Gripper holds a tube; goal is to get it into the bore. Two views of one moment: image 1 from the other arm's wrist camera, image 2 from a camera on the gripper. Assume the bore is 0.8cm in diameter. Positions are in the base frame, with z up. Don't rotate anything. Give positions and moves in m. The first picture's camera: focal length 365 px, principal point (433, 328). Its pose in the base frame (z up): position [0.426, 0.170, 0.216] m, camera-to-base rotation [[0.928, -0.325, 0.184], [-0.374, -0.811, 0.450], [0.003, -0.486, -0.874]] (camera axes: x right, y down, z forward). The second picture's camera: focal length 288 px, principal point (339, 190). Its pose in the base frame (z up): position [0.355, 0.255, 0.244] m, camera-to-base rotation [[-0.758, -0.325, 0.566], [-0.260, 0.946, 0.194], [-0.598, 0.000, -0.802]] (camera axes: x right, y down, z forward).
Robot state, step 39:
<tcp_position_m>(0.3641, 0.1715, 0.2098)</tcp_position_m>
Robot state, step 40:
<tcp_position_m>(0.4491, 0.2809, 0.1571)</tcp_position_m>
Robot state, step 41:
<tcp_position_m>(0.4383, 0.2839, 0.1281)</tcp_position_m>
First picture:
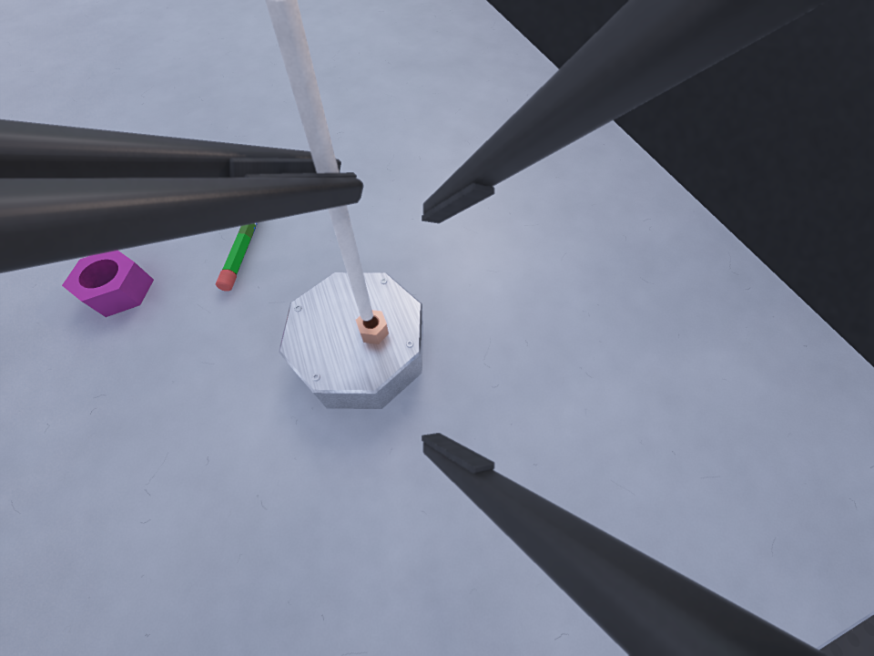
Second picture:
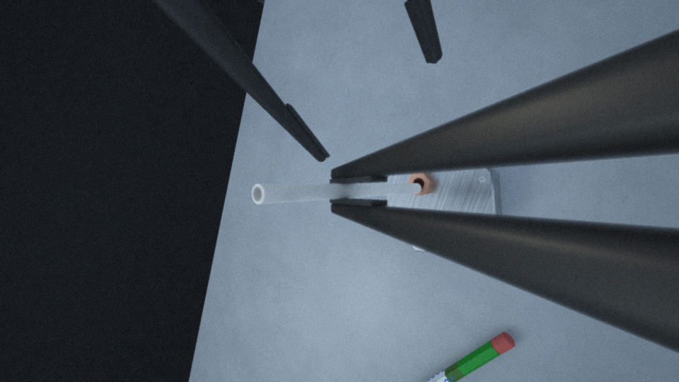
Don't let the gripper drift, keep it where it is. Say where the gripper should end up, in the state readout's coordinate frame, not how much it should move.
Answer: (0.4383, 0.2839, 0.1281)
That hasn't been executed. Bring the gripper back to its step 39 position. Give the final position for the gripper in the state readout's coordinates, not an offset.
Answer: (0.3641, 0.1715, 0.2098)
